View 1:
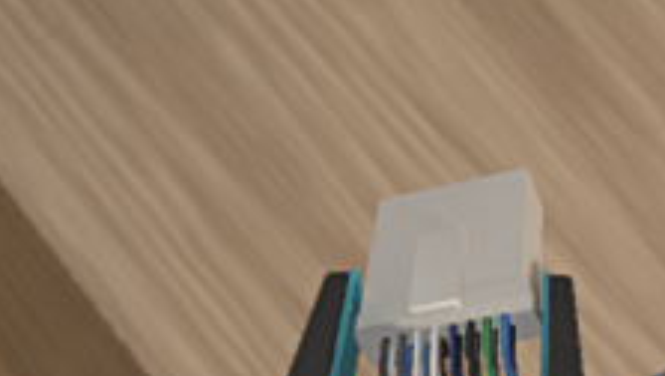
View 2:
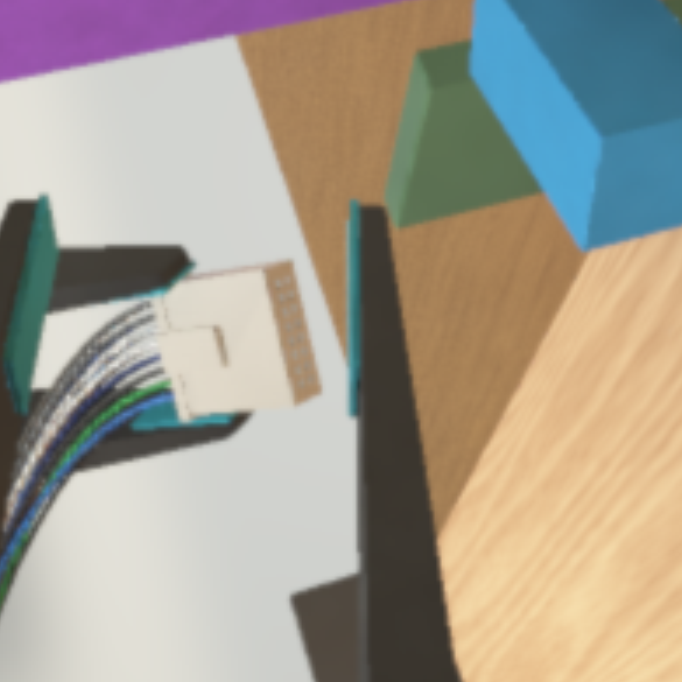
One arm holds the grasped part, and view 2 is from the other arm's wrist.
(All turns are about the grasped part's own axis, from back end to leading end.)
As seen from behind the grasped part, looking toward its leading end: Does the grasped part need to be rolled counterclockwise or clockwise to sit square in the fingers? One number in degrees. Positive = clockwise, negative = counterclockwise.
18
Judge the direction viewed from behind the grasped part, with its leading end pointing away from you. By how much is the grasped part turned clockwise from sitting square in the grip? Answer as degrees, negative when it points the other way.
-18
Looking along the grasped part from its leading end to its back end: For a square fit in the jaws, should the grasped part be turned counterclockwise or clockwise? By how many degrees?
18° counterclockwise
